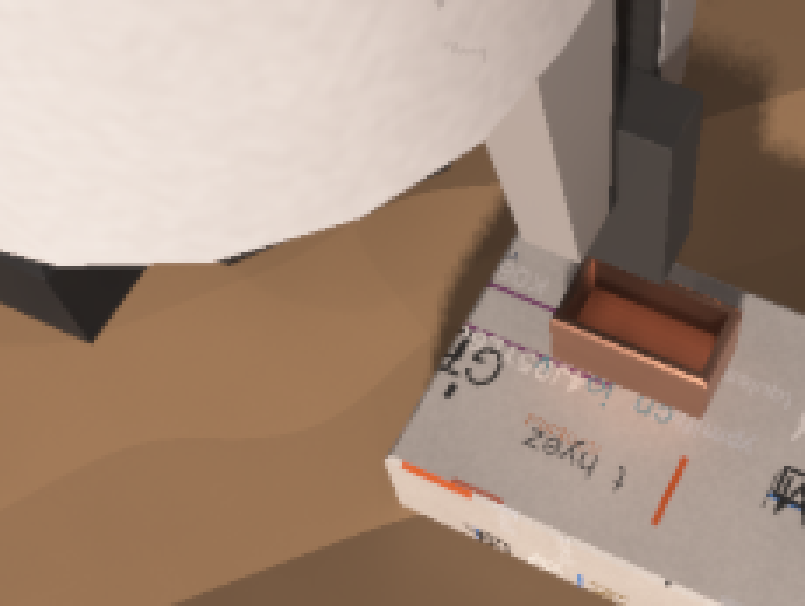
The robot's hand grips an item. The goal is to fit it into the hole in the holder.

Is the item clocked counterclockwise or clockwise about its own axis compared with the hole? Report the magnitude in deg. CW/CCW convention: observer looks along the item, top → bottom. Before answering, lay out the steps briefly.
Across its bottom, its midline runs from [543, 206] to [676, 259]
Matched to the hole, that would run from [543, 206] to [676, 259]
So it's rolled about 0°
=> 0 deg
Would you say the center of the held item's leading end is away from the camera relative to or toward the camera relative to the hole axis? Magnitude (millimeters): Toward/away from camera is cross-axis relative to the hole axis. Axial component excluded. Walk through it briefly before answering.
Bottom at [609, 232], hole at [646, 314]
Gap along the axis ≈ 8.4 mm
Pushed straight in, it lands at [608, 269]
Its miss has a component of 44.0 px away from the camera
Scale that way ≈ 7.31 px/mm
Offset = 44.0 / 7.31 = 6.0 mm
=> Away, 6.0 mm
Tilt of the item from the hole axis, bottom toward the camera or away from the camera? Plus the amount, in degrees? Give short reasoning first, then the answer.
Bottom at [609, 232]
10 mm back along its center line: [609, 184]
If it were straight, that would be at [609, 184]
The difference has a component of 0.0 px away from the camera
At about 7.71 px/mm, that's 0.0 / 7.71 = 0.0 mm
Its top leans asin(0.0 / 10) = 0° that way
=> 0 deg
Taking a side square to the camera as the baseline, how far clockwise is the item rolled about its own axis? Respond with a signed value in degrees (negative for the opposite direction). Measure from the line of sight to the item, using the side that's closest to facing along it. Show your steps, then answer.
Across its bottom, its midline runs from [543, 206] to [676, 259]
Square to the camera, that would run from [535, 232] to [682, 232]
So it's rolled about 25° clockwise
=> +25
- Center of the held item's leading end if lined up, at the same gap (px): [648, 279]
